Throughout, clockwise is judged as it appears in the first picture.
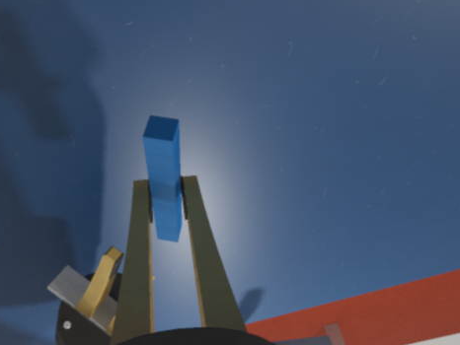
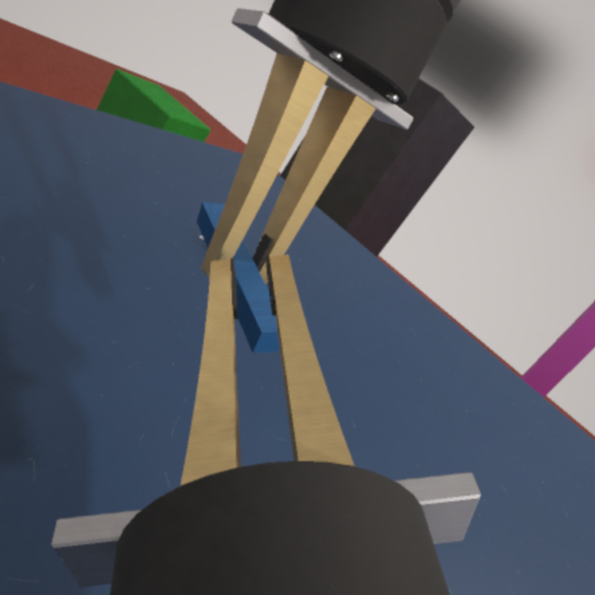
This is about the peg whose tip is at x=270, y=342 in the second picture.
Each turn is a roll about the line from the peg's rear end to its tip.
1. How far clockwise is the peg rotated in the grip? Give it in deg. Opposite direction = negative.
17
